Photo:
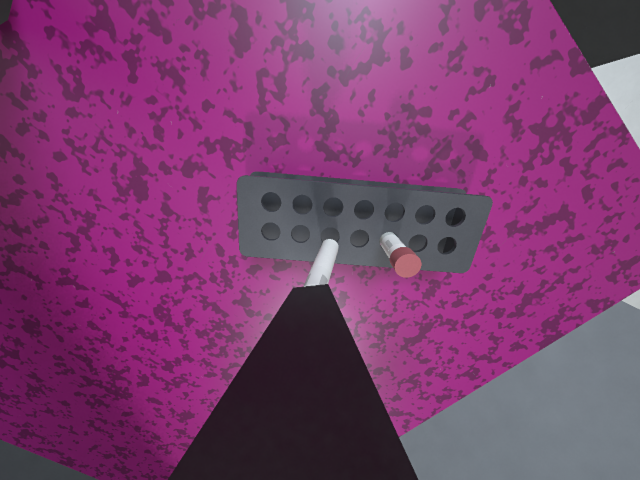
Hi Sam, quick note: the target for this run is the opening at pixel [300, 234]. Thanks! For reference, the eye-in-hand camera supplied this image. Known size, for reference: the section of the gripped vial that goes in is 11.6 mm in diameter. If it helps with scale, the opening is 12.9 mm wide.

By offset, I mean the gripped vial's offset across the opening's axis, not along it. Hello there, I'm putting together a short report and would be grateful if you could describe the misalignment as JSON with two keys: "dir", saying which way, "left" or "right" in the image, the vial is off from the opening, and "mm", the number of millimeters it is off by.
{"dir": "right", "mm": 20}
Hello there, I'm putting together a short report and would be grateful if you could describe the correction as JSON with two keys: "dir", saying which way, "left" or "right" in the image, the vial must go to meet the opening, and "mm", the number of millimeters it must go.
{"dir": "left", "mm": 20}
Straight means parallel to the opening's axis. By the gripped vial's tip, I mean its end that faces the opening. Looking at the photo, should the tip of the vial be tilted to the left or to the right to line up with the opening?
To the left.
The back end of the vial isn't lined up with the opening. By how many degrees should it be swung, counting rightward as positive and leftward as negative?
+13°
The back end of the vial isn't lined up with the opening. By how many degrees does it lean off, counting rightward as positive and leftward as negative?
-13°
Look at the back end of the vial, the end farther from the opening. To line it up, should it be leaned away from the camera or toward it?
Toward it
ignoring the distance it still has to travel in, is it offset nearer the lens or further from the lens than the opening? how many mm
further from the lens, 7 mm
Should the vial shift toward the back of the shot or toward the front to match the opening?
Toward the front
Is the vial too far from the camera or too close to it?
Too far from the camera, by 7 mm.
